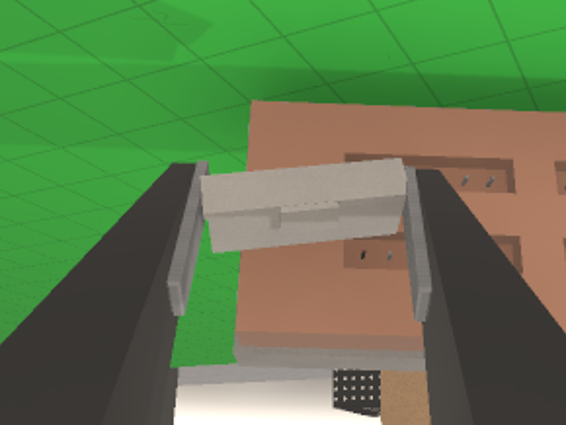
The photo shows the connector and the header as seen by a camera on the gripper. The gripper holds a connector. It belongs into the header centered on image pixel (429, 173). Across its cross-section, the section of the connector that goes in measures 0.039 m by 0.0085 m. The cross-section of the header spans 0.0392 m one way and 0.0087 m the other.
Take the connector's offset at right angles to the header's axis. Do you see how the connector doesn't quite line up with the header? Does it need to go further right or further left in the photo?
It needs to go further right.

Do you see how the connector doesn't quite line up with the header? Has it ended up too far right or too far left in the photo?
It's ended up too far left.

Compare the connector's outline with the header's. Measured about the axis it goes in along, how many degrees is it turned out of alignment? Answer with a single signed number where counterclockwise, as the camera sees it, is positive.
+10 degrees

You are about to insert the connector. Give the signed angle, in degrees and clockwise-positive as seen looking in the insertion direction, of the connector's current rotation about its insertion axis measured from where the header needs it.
-10°

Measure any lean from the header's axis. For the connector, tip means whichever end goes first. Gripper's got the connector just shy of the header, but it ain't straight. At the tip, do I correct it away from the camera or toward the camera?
Away

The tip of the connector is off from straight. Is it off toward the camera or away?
toward

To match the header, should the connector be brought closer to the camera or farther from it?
Farther

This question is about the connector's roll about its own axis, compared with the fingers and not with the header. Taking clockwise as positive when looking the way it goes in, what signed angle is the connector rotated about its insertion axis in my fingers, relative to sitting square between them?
-10°

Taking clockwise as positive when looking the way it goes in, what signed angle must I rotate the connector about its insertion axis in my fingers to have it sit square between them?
10°

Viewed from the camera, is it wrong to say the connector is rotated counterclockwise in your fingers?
No
